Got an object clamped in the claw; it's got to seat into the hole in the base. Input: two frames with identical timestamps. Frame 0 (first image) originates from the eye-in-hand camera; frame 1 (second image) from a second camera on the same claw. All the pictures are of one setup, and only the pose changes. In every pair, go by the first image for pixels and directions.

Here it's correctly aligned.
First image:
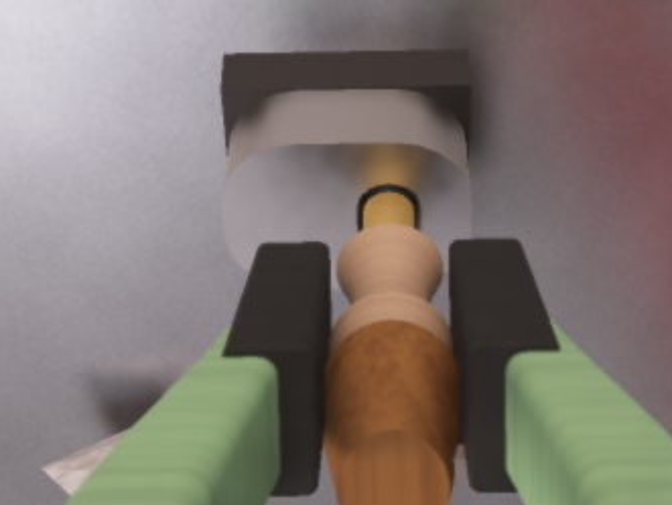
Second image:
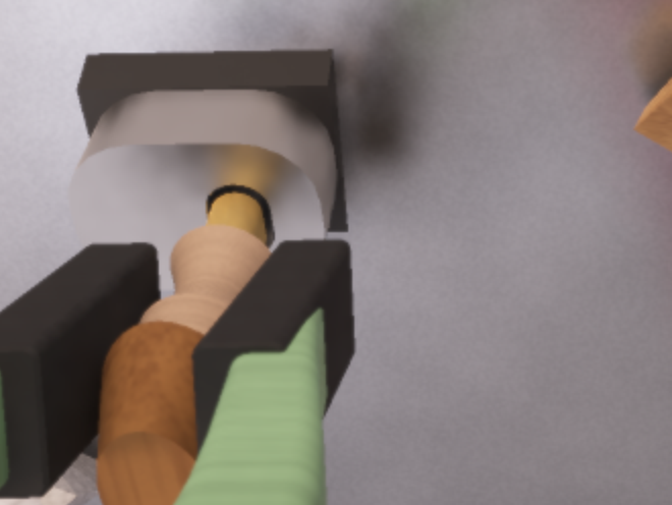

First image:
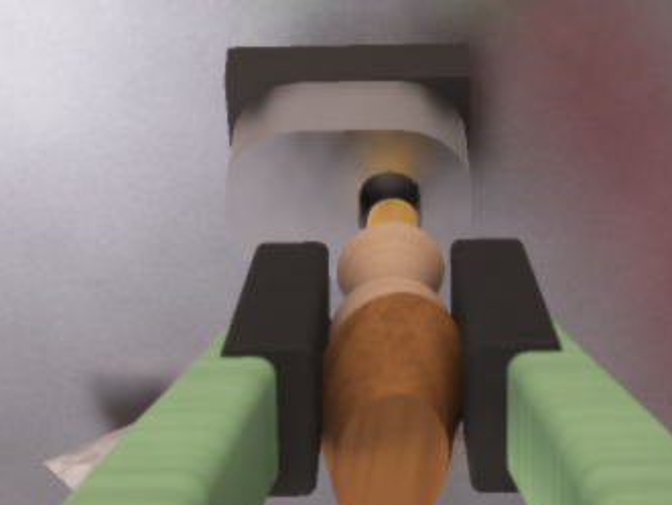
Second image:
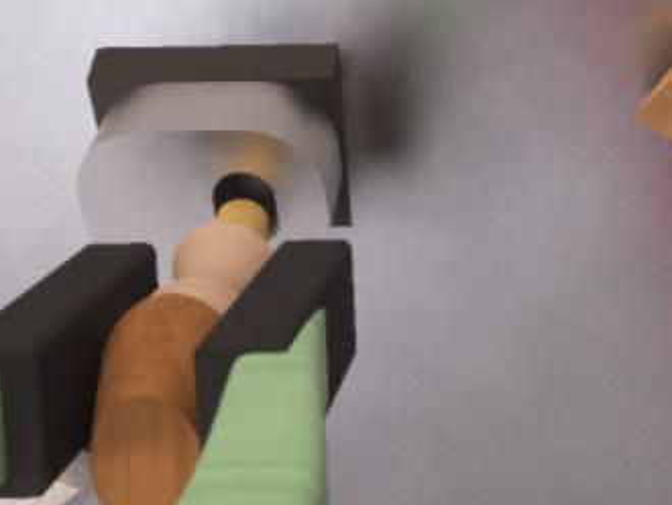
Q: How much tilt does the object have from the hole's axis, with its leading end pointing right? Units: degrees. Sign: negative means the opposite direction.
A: +1
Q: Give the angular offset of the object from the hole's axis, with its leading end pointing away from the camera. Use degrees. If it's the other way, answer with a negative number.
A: +4
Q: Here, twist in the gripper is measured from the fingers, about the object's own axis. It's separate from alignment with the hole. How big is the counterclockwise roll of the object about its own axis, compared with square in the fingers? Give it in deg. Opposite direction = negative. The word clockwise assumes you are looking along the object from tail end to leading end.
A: -9
